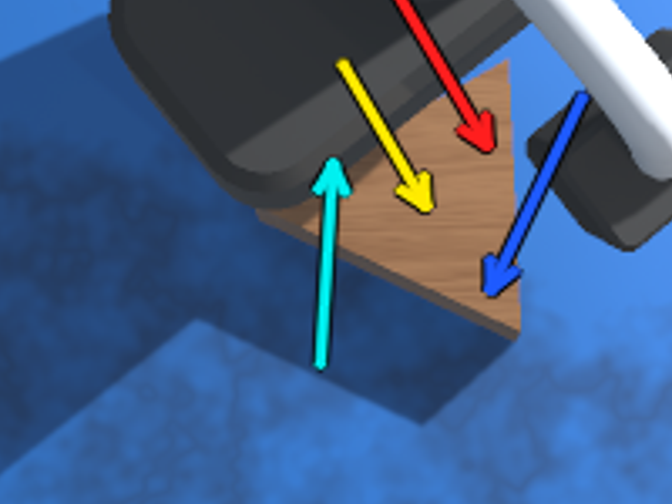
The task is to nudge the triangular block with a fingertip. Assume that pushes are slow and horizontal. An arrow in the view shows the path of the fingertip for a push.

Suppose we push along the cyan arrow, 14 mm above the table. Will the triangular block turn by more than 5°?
Yes
